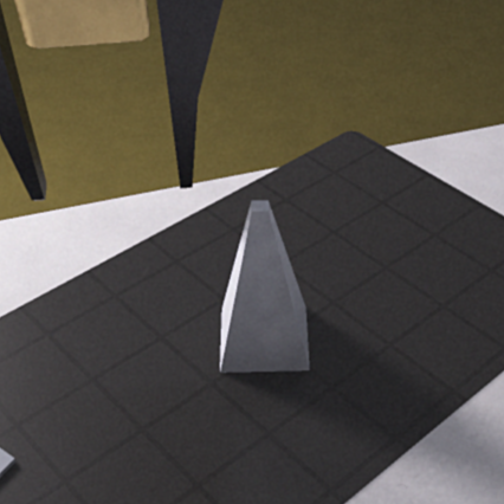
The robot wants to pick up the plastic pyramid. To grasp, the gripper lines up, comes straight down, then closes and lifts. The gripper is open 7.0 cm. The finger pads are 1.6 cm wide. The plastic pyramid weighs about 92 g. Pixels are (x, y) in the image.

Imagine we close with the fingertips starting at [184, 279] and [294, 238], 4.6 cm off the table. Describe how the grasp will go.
It slips out as the fingers close.
